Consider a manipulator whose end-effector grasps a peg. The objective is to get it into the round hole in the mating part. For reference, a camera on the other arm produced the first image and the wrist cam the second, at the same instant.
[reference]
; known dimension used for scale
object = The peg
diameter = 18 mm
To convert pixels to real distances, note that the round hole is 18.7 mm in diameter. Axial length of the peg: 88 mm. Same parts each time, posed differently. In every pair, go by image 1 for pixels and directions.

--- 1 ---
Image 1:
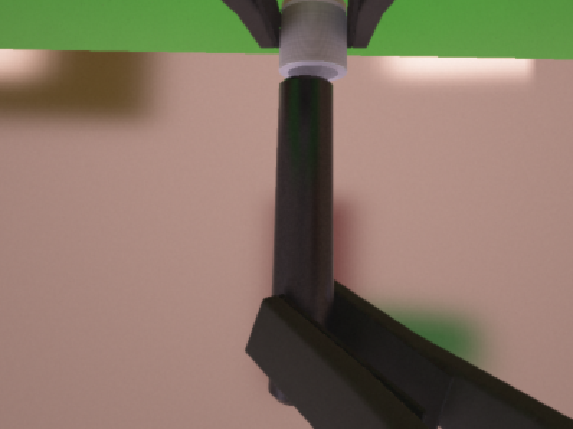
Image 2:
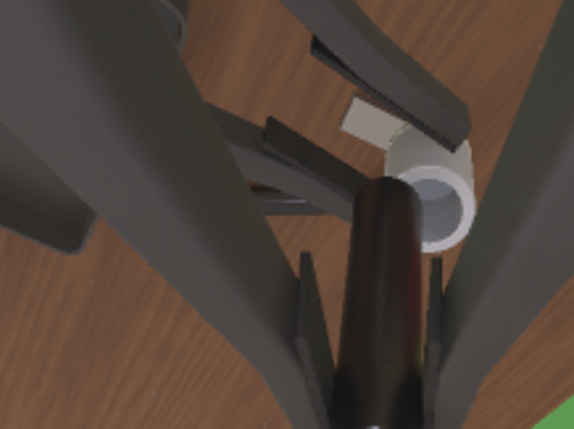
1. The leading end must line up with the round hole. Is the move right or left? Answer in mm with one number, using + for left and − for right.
-2.4
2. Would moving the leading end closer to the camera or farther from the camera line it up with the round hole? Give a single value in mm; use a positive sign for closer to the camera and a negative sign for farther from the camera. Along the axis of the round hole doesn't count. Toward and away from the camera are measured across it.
-11.7
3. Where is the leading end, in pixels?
(306,81)

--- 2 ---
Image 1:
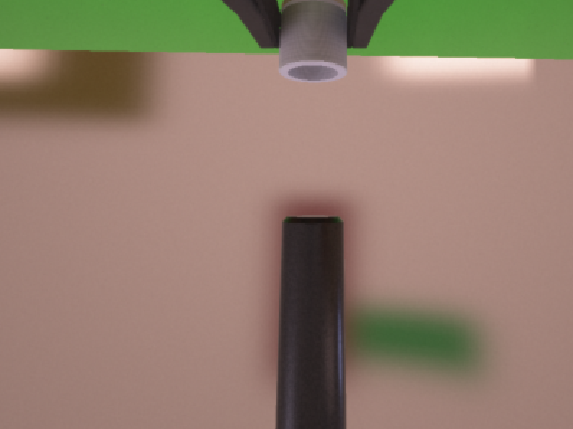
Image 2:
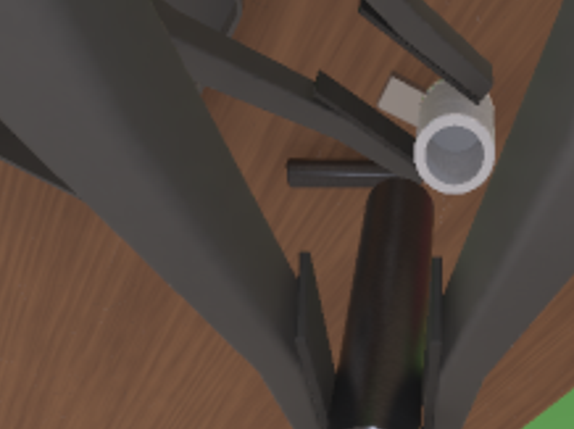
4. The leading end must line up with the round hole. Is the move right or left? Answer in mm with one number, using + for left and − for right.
0.4
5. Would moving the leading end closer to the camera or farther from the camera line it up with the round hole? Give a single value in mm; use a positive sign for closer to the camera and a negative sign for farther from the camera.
-17.4
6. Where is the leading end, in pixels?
(313,215)

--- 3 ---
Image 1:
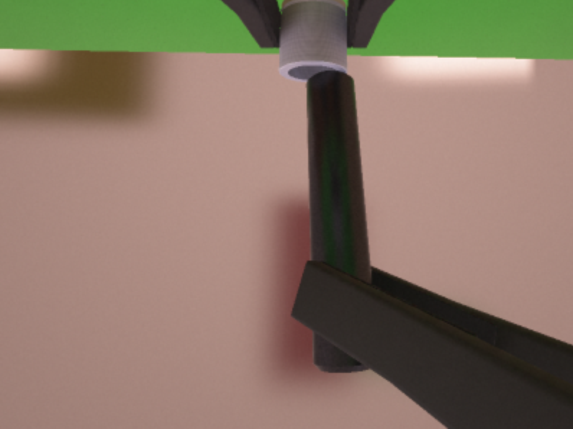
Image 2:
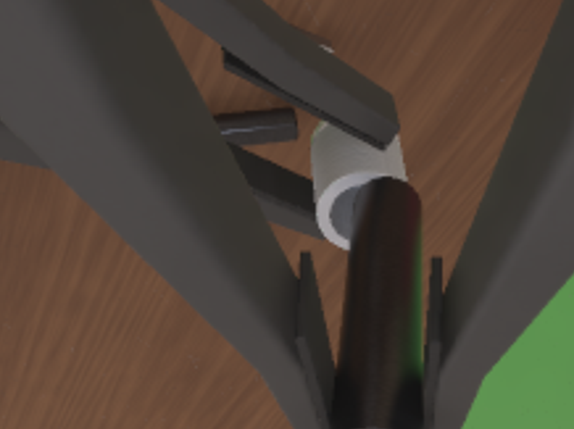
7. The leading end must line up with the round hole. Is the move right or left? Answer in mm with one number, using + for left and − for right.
6.3
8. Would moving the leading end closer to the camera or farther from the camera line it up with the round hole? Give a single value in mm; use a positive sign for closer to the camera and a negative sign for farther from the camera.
2.9
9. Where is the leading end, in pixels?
(330,80)

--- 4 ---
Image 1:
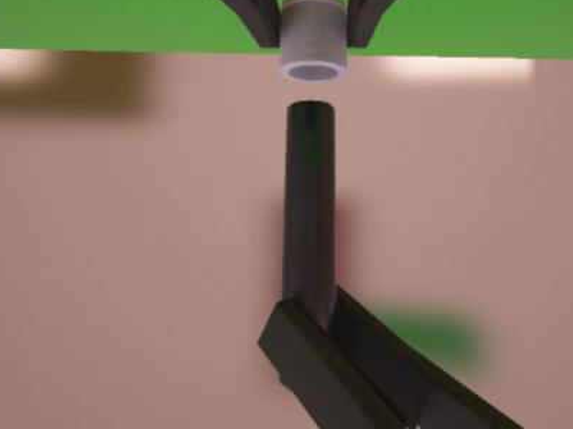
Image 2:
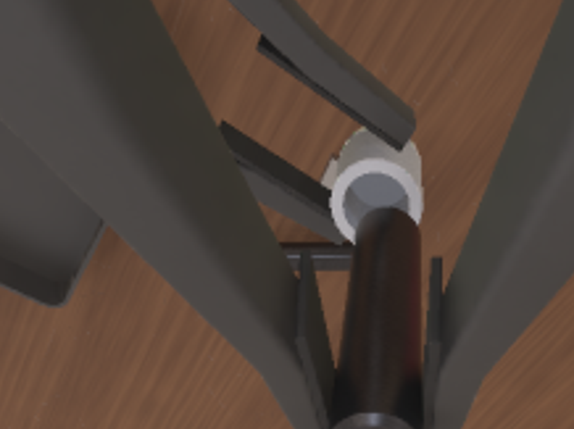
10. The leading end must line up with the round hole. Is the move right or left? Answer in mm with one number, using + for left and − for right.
-0.7
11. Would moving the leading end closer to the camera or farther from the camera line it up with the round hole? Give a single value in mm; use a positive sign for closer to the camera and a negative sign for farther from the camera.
4.9
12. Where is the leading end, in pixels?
(311,105)

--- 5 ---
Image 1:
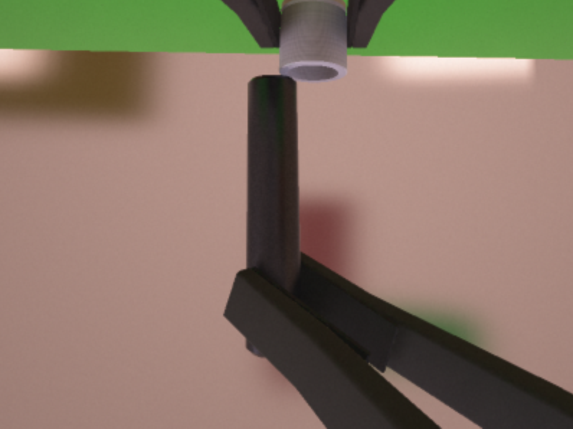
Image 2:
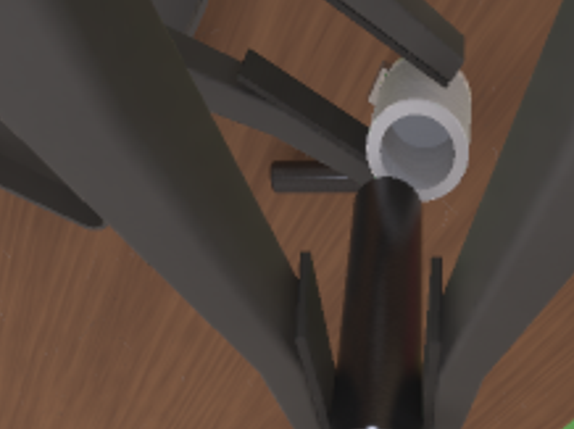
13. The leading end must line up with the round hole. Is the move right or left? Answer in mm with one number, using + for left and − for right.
-14.9
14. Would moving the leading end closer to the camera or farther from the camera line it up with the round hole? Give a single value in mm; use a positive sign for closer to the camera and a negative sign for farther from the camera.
2.4
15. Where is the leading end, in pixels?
(272,79)

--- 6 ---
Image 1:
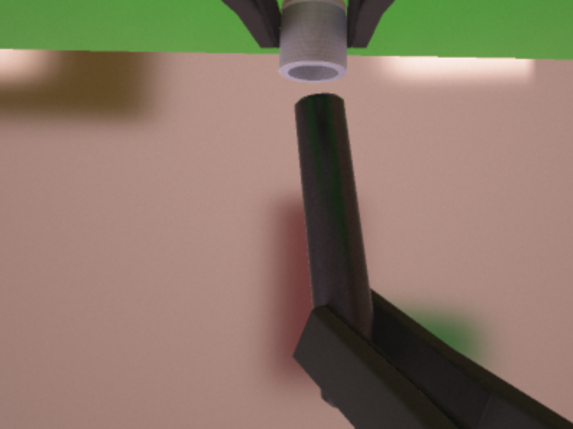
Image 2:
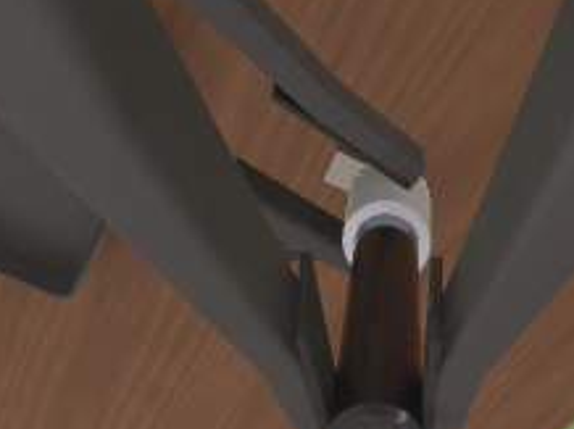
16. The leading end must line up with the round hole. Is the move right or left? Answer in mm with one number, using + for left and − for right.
2.1
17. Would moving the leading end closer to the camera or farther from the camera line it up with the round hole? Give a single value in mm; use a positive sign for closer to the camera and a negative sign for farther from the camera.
-1.3
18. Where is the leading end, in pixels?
(318,100)
